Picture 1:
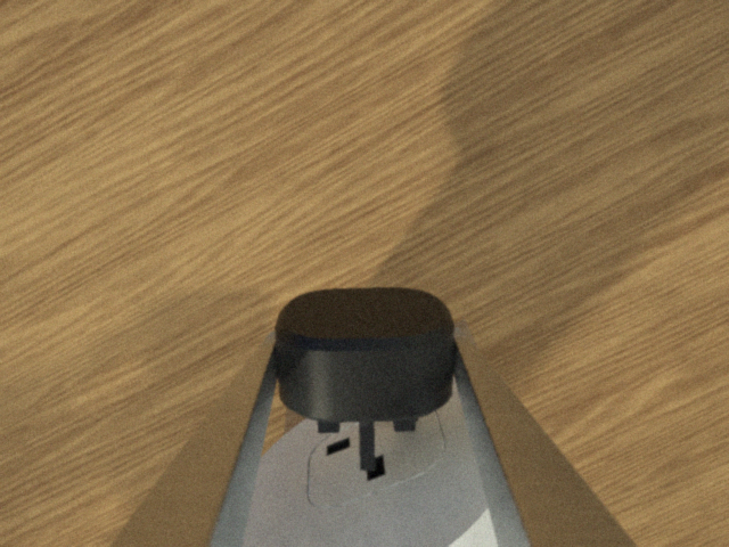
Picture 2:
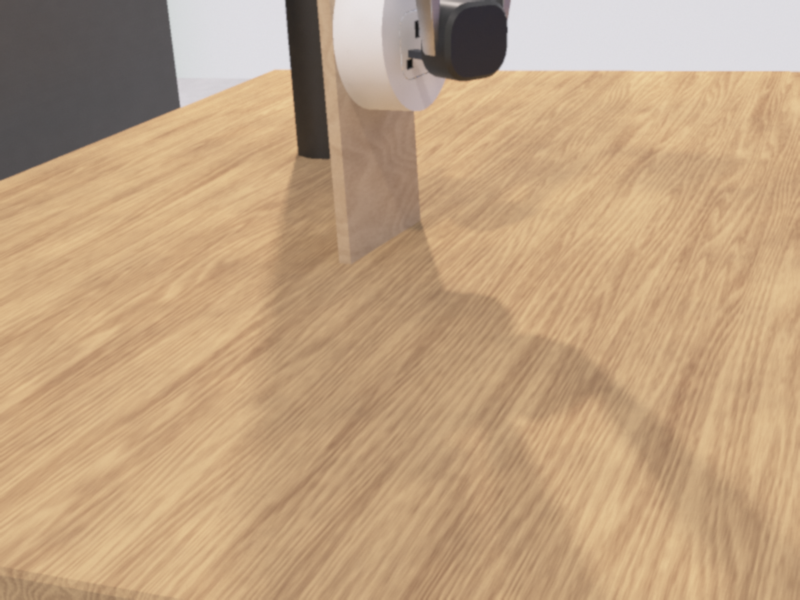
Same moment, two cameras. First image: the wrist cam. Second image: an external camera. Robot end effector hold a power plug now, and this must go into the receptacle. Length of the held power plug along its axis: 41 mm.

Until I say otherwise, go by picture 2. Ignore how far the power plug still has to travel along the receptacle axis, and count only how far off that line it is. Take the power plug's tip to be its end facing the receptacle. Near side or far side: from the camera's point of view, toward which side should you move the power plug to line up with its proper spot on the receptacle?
Far side
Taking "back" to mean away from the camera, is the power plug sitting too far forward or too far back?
too far forward
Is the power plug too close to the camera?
Yes.
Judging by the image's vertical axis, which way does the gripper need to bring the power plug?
Down
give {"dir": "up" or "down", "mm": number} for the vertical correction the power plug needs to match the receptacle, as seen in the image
{"dir": "down", "mm": 5}
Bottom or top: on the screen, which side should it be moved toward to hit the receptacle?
bottom
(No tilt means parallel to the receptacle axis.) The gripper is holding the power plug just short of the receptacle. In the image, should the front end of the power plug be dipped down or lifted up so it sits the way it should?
down
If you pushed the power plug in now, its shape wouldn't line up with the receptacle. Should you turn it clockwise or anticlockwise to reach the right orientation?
Turn it anticlockwise.
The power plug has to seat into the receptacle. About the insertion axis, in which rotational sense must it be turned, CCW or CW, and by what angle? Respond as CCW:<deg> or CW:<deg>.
CCW:2
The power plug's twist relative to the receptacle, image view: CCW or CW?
CW
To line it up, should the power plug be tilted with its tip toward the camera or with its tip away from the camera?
Tilt it 21° with its tip toward the camera.
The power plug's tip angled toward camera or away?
away
